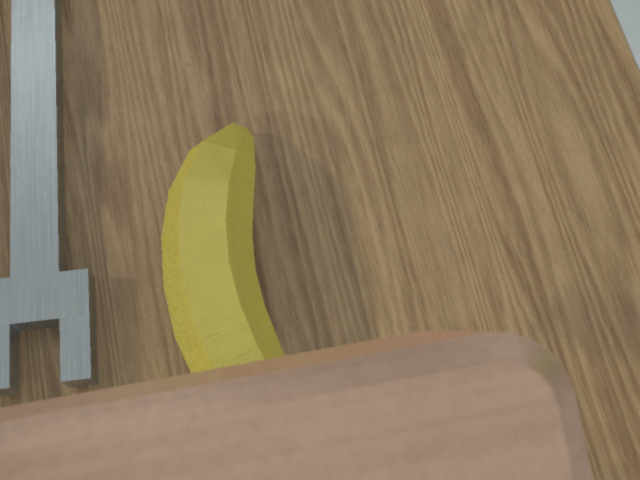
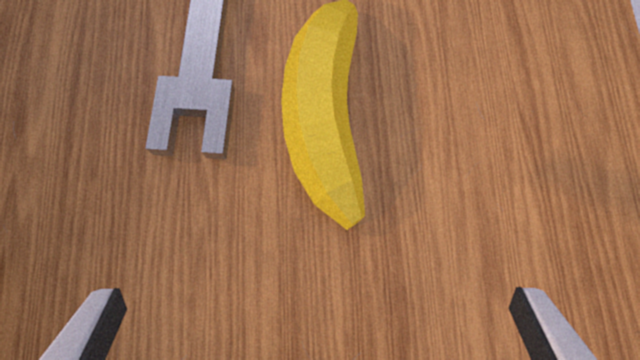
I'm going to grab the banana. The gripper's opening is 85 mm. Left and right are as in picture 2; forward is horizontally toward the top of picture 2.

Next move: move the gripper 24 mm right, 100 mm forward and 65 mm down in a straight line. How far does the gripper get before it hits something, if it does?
All the way
